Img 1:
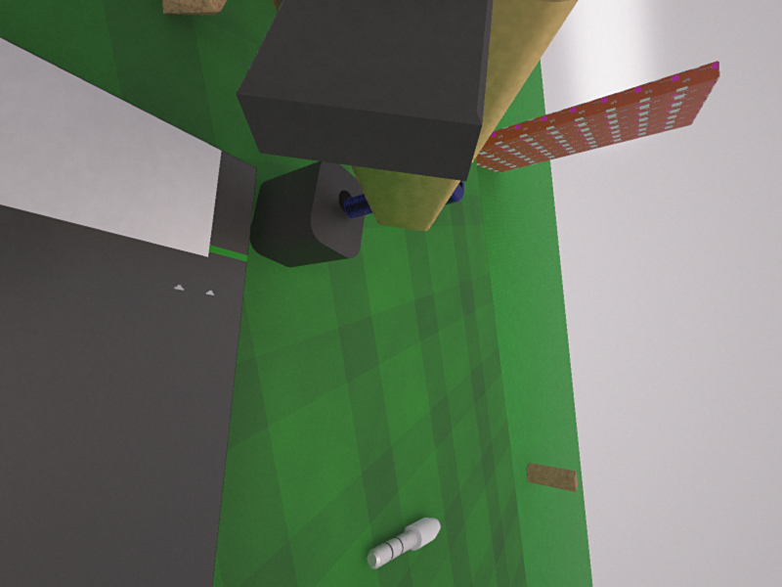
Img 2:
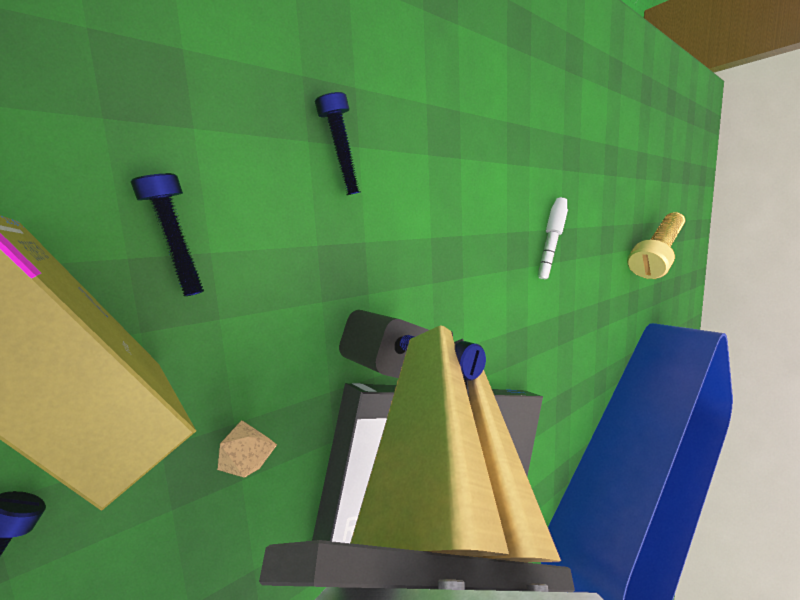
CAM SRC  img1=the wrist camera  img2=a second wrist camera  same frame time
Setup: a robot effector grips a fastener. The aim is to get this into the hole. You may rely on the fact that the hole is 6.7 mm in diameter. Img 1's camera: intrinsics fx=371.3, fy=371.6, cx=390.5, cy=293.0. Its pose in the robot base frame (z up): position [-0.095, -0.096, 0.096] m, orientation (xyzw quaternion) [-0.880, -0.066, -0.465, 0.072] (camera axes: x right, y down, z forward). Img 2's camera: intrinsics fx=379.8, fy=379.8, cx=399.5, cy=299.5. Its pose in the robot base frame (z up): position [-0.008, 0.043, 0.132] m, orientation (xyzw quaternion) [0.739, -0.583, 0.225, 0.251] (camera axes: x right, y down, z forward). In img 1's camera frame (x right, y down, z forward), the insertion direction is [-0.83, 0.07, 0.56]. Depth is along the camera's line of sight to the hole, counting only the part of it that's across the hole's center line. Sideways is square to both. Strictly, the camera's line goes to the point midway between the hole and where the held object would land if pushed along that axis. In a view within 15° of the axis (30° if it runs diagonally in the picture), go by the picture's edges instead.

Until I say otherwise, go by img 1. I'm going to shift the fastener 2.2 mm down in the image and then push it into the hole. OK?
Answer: Not yet. That move goes the wrong way. Move the fastener 2.2 mm up in the image. Then push it straight in.
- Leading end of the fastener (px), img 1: (349,208)
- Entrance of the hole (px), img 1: (346,201)
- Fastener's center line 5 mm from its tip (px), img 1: (363,204)
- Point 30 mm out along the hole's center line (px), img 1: (438,177)
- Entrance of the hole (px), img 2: (401,345)
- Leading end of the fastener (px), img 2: (406,342)
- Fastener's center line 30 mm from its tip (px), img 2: (465,359)
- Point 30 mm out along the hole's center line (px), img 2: (462,365)
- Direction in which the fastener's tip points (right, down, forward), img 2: [-0.60, -0.09, 0.79]
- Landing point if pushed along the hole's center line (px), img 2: (405,342)
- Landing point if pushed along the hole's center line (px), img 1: (349,208)
